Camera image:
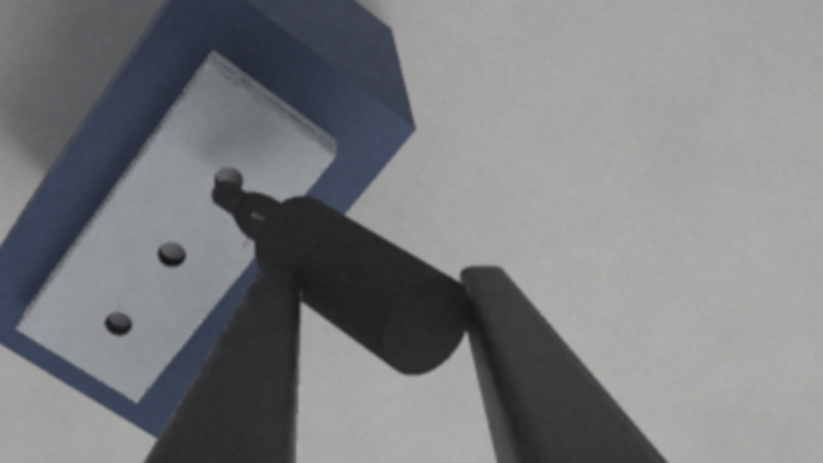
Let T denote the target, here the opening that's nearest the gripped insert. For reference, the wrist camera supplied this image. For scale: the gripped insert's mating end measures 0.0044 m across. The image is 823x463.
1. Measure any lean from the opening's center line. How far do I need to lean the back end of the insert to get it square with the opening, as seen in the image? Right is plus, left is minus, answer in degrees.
-32°

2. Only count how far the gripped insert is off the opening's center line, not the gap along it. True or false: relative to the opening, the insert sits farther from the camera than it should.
False

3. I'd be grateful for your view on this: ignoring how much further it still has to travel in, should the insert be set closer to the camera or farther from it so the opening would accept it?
farther

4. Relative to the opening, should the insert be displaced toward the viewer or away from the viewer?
Away from the viewer

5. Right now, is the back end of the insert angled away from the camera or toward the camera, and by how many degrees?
Toward the camera, 9 degrees

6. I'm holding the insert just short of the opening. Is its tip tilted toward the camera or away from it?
Away from the camera.

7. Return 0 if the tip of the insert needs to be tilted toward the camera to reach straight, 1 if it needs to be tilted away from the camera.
0
